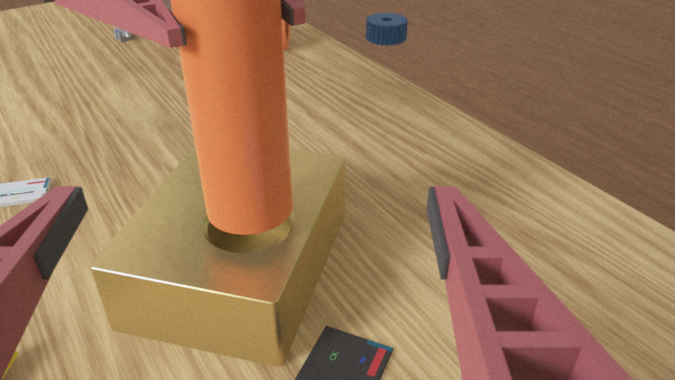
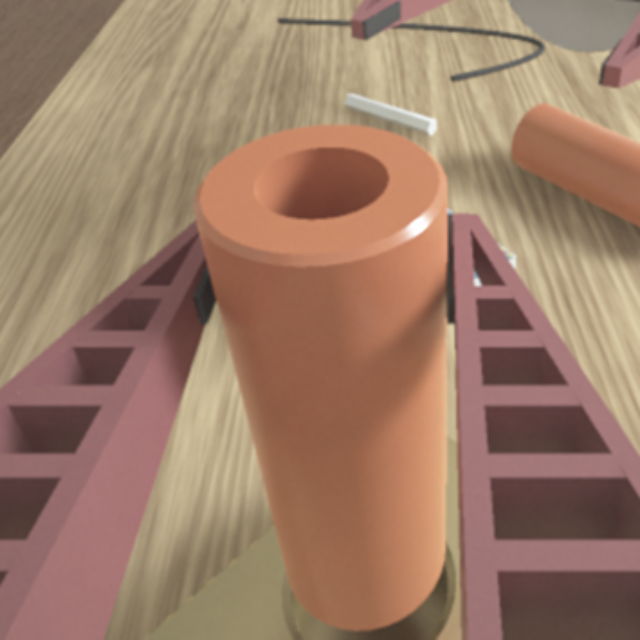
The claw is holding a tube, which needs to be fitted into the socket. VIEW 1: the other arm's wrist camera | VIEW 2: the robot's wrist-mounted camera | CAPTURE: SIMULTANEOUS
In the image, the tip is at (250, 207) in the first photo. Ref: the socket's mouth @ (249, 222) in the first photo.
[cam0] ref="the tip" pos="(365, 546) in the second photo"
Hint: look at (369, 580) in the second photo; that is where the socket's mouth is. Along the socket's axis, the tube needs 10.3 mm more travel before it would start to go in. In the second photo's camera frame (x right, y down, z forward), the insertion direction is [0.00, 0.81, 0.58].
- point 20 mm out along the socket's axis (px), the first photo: (244, 186)
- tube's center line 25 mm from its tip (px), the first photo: (244, 159)
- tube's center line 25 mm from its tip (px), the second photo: (358, 484)
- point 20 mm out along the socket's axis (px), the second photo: (364, 535)
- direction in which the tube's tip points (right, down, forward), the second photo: [0.00, 0.81, 0.59]
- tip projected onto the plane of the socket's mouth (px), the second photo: (368, 568)
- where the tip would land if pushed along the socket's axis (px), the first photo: (252, 225)
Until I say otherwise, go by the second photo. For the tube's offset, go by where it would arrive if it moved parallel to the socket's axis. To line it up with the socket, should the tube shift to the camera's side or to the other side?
the camera's side
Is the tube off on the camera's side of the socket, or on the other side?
the other side
